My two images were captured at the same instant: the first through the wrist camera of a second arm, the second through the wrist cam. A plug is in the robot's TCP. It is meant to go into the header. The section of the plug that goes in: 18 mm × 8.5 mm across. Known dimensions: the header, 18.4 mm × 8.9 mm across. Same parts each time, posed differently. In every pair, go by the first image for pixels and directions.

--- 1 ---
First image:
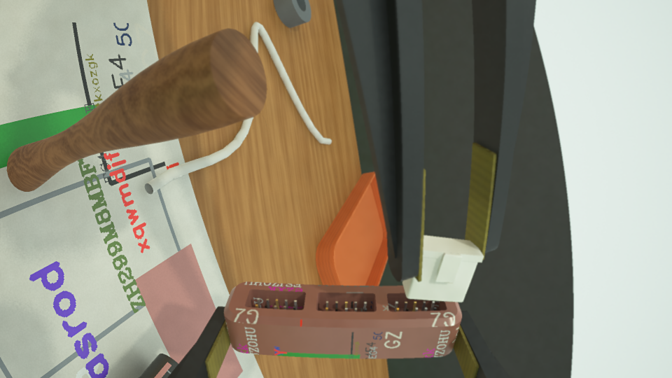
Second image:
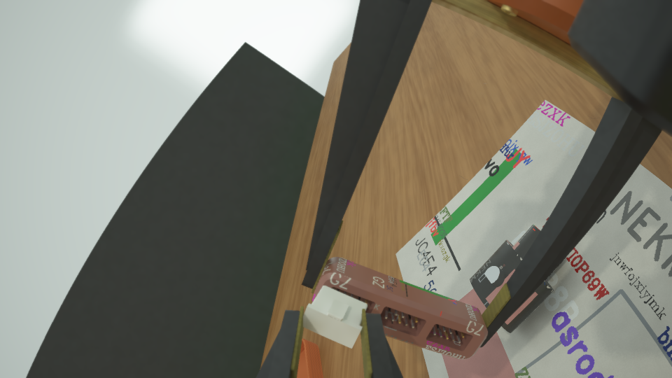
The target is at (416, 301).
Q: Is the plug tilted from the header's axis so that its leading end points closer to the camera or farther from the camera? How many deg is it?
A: closer, 6°
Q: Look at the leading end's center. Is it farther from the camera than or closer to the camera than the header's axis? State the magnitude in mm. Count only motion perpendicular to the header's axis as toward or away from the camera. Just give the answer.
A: closer, 1.4 mm
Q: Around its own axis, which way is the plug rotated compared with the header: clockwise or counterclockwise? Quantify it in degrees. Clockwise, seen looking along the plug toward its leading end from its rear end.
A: counterclockwise, 2°

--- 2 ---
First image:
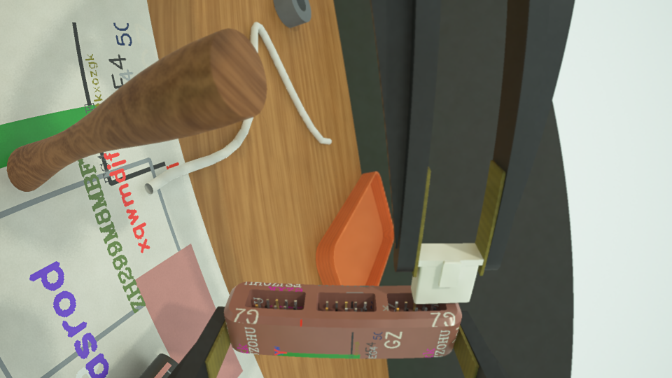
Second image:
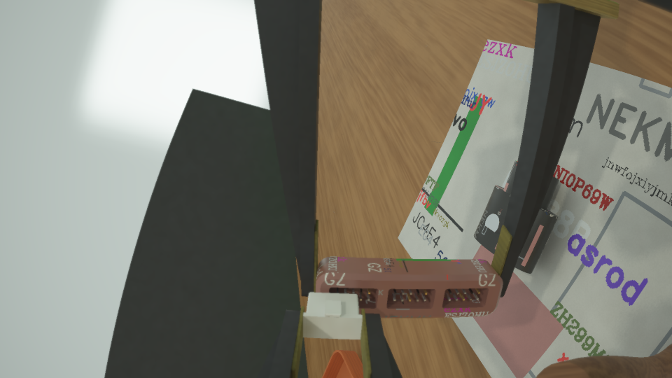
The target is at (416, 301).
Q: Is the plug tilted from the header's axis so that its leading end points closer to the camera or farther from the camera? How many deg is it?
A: 0°
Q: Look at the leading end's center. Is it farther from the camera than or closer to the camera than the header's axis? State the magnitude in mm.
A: farther, 3.6 mm
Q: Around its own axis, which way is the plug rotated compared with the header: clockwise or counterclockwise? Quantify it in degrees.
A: 0°
